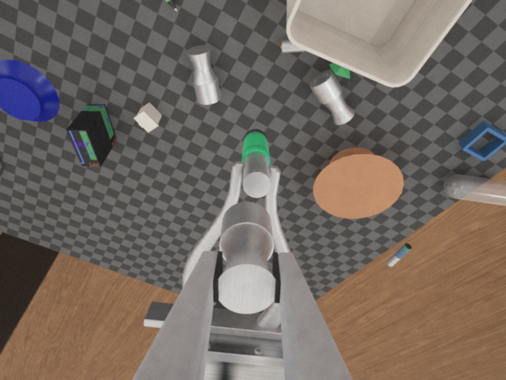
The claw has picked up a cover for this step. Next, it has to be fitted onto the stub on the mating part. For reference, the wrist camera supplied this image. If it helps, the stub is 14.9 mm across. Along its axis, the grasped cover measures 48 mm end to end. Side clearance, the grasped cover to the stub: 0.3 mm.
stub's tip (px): [256, 185]
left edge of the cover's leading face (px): [222, 223]
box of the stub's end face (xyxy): [242, 171, 270, 197]
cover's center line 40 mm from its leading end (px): [246, 276]
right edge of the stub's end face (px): [270, 185]
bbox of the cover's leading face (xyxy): [222, 201, 271, 244]
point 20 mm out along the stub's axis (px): [257, 201]
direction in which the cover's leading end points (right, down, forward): [-0.02, -0.40, 0.91]
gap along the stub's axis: 26.0 mm
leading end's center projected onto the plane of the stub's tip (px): [247, 199]
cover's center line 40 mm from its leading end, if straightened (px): [245, 276]
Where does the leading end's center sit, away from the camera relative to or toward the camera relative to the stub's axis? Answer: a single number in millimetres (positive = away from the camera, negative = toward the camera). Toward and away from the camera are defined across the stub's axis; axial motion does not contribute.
8.7
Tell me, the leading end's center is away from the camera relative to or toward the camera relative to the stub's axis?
away
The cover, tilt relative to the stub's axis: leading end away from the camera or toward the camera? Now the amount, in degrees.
0 degrees
